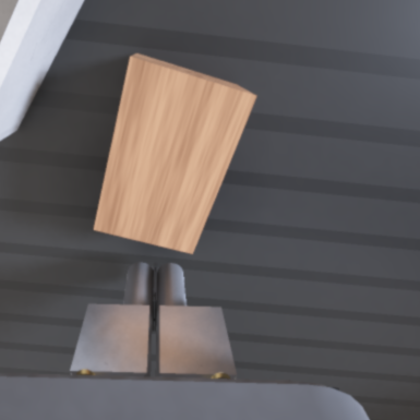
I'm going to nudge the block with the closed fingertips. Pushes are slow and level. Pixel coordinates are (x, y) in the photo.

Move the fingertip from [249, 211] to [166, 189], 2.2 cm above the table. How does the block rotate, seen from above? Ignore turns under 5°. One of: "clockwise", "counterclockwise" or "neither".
clockwise
